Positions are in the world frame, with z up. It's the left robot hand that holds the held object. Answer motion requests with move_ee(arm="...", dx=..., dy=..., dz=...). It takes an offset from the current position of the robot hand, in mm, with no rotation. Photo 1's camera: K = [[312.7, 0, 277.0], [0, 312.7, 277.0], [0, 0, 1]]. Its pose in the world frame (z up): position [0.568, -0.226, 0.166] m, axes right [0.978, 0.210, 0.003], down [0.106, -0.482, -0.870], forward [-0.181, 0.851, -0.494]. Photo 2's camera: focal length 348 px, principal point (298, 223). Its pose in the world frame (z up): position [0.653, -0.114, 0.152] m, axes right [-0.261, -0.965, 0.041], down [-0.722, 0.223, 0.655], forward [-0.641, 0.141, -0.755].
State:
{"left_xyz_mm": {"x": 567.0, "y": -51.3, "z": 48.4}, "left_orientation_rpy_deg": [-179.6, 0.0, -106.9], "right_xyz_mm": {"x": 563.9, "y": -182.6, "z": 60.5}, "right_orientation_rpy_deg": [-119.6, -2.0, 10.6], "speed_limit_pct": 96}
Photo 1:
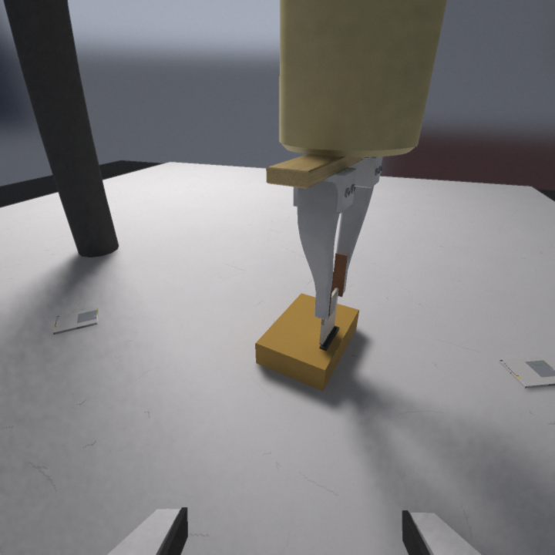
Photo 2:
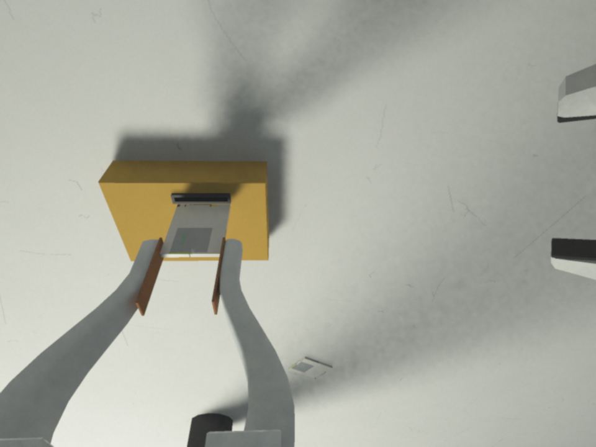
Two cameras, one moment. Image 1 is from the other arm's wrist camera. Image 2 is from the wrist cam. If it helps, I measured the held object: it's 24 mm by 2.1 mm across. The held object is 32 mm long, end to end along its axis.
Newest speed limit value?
96%
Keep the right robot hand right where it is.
move_ee(arm="right", dx=0.0, dy=0.0, dz=0.0)
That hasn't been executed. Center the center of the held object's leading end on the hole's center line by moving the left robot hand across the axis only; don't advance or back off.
move_ee(arm="left", dx=2.1, dy=1.1, dz=0.0)
